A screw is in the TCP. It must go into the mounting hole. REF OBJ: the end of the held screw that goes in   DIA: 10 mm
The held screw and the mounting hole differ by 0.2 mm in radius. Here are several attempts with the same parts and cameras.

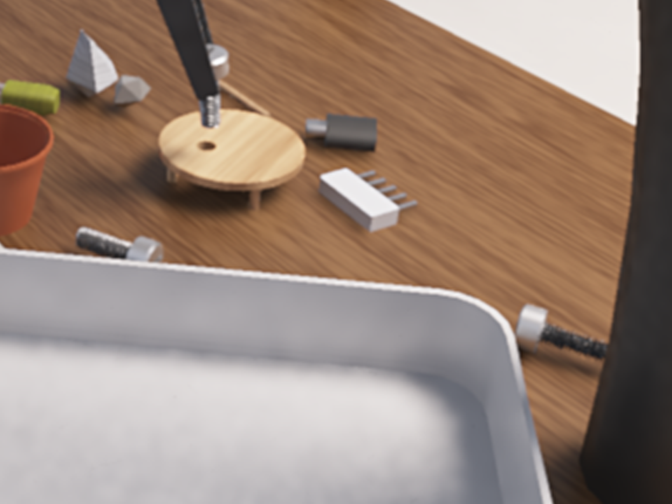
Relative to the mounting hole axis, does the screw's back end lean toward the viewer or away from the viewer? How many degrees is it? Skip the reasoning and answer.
3° toward
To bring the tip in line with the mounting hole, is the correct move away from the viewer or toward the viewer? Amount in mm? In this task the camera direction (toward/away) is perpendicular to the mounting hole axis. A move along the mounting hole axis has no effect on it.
10.2 mm away
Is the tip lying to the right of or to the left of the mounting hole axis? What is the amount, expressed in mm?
1.1 mm right
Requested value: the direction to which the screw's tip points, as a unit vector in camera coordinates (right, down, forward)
[0.07, 0.82, 0.57]

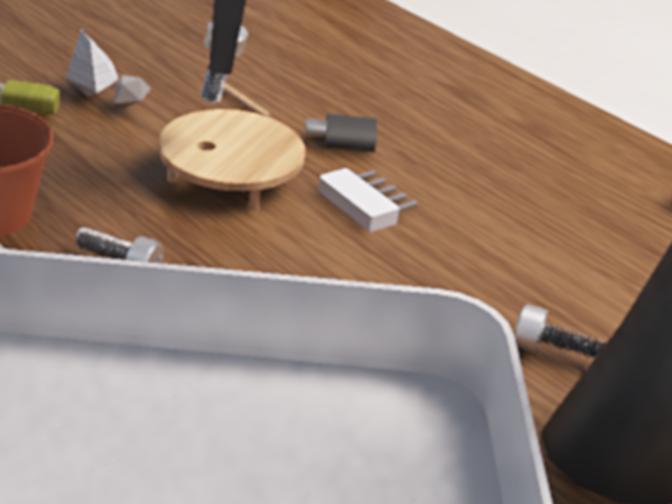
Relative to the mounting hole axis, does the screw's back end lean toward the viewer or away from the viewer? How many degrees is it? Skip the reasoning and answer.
4° toward
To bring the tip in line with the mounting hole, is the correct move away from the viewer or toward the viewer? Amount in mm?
1.4 mm toward
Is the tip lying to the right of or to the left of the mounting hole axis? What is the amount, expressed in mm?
0.0 mm
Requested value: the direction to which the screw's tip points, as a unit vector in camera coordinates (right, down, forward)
[-0.18, 0.78, 0.60]

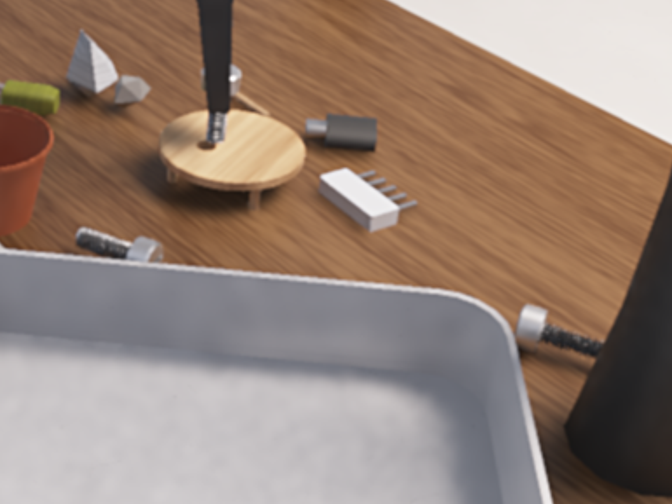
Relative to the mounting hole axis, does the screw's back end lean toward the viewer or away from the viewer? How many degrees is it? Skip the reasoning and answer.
0°
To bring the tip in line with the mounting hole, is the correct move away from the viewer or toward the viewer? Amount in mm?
7.0 mm toward
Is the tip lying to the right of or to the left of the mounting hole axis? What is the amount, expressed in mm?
4.2 mm right
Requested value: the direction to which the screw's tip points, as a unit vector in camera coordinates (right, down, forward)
[-0.04, 0.84, 0.54]

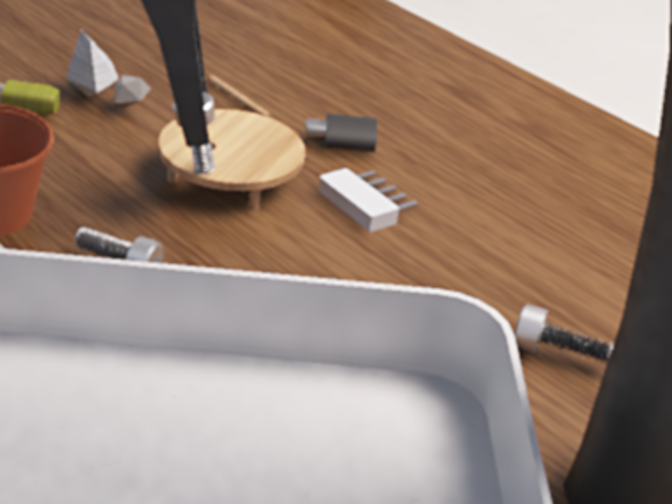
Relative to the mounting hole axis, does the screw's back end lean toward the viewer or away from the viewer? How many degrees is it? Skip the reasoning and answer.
5° toward
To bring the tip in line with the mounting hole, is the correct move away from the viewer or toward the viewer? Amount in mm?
24.5 mm away
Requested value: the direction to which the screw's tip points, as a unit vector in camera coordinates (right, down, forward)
[0.18, 0.80, 0.58]

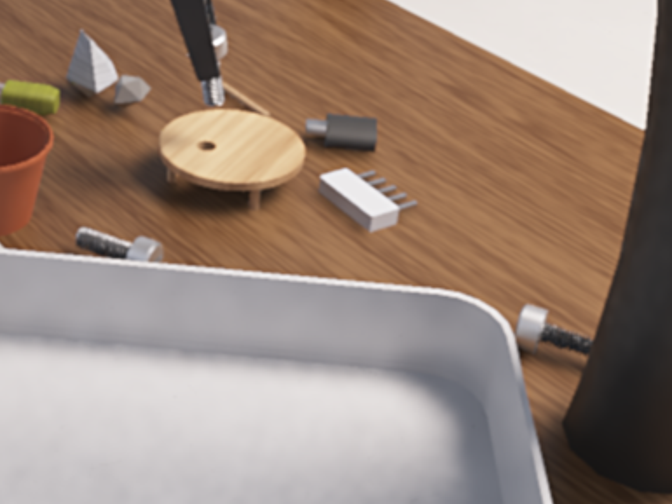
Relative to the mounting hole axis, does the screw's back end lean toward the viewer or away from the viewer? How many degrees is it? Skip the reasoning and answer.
8° toward
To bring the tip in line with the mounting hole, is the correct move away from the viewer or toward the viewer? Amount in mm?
3.2 mm toward
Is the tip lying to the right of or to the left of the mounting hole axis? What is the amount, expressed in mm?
2.0 mm right
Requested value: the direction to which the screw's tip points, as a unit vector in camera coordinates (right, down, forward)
[0.15, 0.76, 0.63]

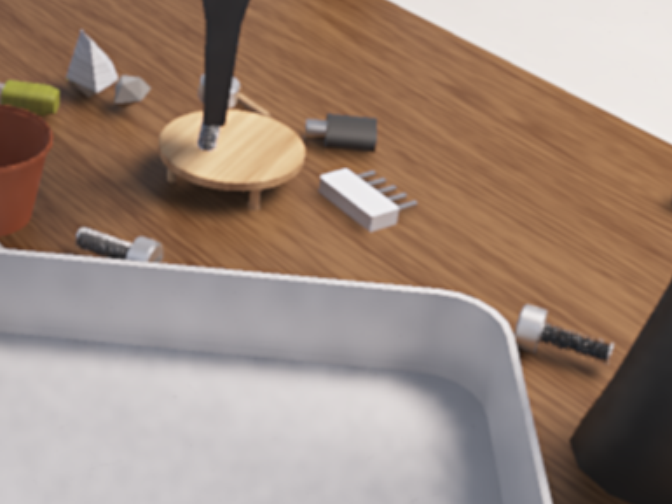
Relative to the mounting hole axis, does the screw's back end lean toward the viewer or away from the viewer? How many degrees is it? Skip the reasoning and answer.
6° toward
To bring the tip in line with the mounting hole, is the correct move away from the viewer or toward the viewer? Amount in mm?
3.7 mm away
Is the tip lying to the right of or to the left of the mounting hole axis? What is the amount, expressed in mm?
0.1 mm left
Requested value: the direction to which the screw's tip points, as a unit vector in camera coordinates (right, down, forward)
[-0.14, 0.77, 0.63]

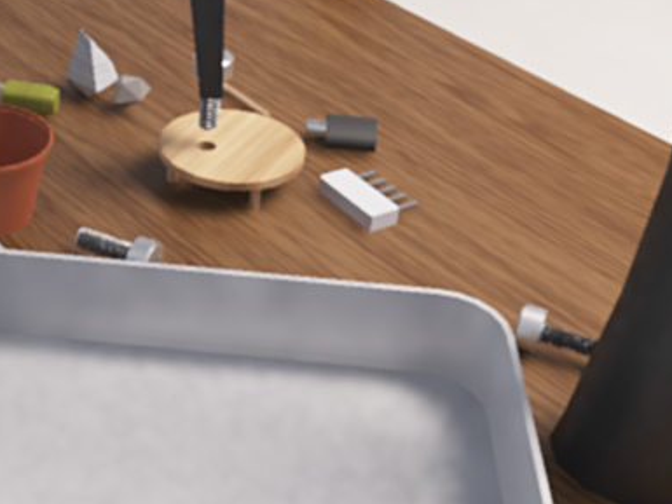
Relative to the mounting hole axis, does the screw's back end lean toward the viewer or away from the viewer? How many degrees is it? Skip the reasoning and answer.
0°
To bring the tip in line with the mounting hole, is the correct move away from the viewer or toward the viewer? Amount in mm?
0.0 mm
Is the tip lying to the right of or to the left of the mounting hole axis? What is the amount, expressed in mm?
0.0 mm
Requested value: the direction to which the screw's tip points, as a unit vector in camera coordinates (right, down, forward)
[-0.04, 0.84, 0.54]

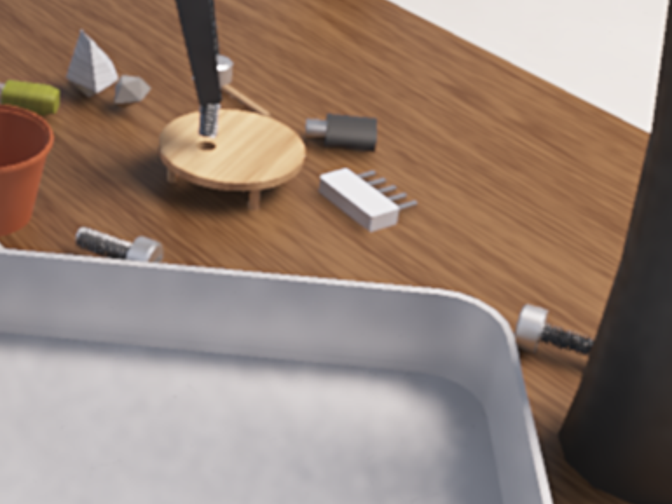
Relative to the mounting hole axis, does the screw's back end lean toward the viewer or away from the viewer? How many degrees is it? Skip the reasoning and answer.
6° away
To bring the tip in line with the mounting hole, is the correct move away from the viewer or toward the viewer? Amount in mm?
1.7 mm away
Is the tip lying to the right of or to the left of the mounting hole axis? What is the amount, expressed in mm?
0.1 mm right
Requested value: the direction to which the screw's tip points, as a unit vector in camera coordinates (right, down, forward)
[-0.04, 0.89, 0.44]
